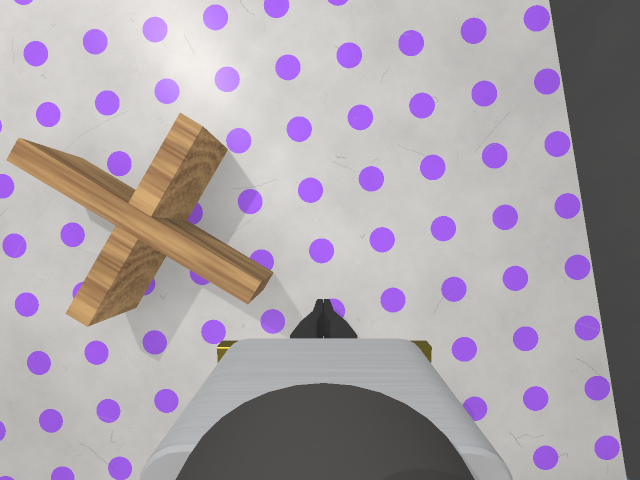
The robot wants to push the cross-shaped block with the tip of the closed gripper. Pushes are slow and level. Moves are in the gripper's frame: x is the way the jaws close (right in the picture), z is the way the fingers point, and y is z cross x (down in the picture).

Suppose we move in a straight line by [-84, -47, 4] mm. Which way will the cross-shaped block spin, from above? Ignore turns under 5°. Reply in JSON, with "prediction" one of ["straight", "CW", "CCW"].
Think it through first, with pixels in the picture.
The push goes from [323, 314] to [202, 246].
In the picture, it goes mostly left.
The center of mass is at [155, 222]. Projected to the push's height, it's at [164, 223].
The push's line passes through the center of mass.
Pushing left, through the center of mass, slides it with almost no turn.
Answer: {"prediction": "straight"}

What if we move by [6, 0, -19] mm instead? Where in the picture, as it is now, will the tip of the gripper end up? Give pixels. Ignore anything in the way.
[333, 327]
